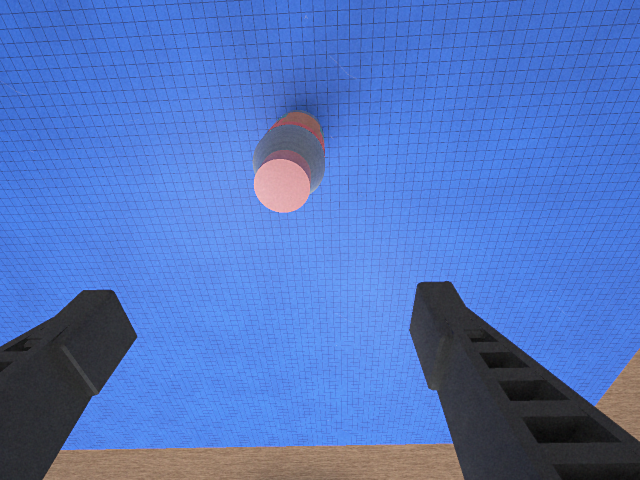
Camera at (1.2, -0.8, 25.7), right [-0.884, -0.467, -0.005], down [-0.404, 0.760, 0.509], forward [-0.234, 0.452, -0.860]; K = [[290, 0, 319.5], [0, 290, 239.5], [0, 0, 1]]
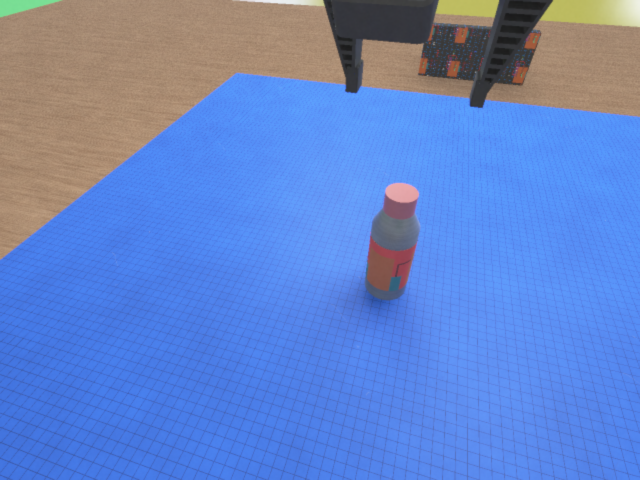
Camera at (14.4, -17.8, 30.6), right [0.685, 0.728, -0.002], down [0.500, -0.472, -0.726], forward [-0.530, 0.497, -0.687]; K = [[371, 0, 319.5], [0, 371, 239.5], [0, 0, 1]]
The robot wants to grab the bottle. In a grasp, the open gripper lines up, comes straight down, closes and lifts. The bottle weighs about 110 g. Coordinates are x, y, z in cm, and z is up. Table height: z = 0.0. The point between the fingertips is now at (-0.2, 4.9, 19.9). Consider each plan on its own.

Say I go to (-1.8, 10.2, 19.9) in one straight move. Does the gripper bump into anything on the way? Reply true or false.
false

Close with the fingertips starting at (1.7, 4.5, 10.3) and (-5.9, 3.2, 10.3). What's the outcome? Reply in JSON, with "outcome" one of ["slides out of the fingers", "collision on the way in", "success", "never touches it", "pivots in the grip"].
{"outcome": "collision on the way in"}

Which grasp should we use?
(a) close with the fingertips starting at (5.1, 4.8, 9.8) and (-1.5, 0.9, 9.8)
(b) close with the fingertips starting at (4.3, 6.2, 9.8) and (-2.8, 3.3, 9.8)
(b)

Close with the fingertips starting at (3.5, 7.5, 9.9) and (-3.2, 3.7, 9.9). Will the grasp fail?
No.

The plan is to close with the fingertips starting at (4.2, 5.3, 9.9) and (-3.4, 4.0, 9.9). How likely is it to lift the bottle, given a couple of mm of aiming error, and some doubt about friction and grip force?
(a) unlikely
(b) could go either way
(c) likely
c

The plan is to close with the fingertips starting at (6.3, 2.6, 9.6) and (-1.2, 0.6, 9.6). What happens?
The fingers miss it, and close on air.

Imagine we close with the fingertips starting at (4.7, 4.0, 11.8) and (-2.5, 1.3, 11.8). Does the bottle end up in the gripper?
No.

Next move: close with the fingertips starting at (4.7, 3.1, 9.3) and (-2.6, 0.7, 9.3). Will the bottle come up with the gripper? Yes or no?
No

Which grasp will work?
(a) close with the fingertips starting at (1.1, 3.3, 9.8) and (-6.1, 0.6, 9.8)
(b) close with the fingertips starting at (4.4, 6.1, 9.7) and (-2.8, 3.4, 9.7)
(b)

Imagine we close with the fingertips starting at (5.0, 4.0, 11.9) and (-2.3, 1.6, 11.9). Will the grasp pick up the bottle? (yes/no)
no
